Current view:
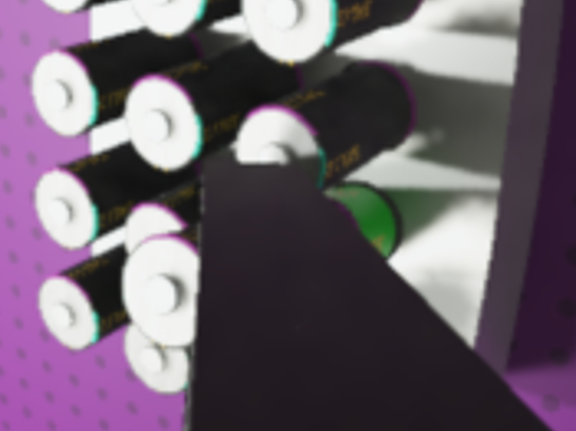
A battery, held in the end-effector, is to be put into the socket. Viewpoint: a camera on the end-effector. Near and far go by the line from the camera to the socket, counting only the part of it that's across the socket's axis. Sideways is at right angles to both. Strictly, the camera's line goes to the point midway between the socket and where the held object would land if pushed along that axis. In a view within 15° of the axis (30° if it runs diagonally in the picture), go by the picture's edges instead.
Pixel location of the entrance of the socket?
(361, 223)
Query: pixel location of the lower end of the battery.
(355, 229)
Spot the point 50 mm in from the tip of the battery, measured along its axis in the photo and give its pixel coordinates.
(166, 292)
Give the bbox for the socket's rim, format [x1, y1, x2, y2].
[321, 180, 403, 266]
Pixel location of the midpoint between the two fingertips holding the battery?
(239, 251)
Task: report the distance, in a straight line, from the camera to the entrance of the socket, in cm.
15.7 cm
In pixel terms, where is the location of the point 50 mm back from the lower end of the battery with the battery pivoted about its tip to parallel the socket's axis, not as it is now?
(156, 367)
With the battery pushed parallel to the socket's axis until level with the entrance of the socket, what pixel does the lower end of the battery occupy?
(362, 223)
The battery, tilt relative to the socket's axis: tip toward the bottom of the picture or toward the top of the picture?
Down
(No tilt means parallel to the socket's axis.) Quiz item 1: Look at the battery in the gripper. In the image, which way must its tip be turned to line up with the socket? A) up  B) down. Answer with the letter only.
A
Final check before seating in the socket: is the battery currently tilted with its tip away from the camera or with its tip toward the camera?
It is tilted with its tip 9° away from the camera.
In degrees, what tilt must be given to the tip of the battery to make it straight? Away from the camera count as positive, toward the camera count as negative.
-9°
